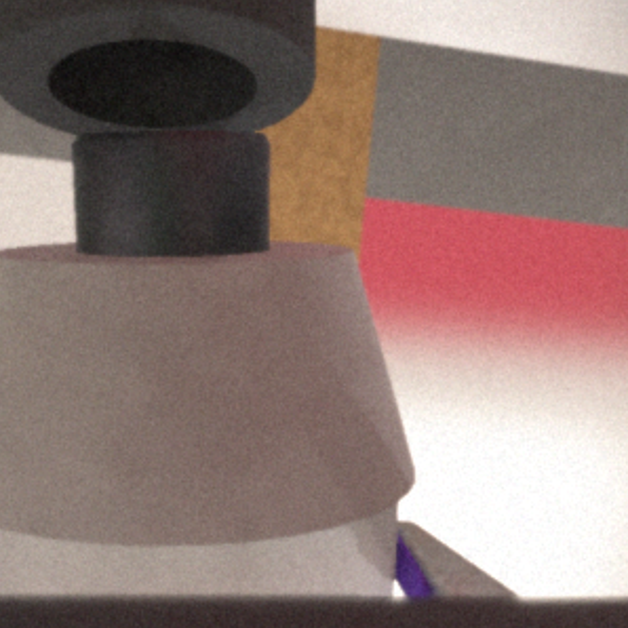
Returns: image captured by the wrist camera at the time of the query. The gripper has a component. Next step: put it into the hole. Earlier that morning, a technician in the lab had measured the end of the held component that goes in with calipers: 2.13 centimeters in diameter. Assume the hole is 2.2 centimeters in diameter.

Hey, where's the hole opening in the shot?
x=152, y=88
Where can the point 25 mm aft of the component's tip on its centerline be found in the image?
x=174, y=367
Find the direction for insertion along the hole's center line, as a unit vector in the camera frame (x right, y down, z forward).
[0.00, -1.00, 0.00]
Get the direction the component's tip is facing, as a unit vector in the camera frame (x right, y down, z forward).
[-0.01, -0.95, -0.32]
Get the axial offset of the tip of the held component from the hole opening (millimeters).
4.0
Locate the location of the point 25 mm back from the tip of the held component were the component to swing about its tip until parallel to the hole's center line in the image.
x=170, y=368
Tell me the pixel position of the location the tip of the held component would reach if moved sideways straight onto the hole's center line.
x=152, y=126
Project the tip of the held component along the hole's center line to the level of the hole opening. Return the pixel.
x=171, y=97
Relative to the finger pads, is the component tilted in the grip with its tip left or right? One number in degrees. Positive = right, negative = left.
-1
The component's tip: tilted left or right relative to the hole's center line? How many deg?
1° left
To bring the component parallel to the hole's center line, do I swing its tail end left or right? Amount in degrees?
1° left
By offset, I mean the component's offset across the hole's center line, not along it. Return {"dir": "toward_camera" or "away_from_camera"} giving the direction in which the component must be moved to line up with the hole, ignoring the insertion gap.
{"dir": "toward_camera"}
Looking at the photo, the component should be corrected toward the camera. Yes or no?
Yes
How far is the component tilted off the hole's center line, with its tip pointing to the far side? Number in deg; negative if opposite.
-18
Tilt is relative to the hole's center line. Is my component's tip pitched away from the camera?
No.
